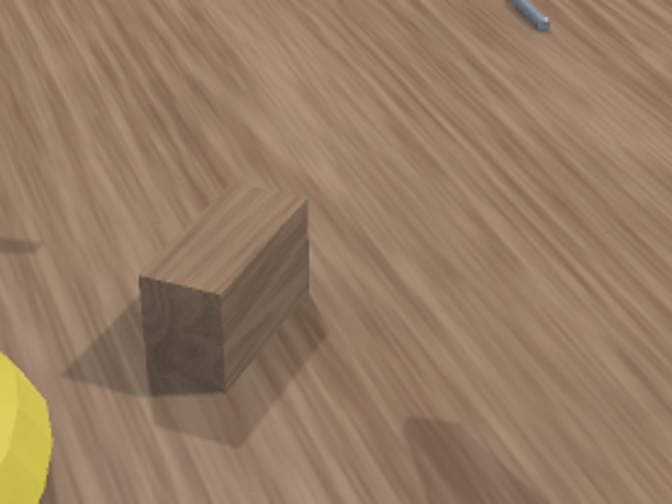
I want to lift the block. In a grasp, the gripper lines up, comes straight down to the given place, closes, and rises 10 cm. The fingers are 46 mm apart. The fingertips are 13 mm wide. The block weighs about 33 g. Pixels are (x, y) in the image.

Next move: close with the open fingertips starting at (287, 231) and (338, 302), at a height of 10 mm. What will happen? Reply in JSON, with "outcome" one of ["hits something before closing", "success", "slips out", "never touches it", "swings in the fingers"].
{"outcome": "slips out"}
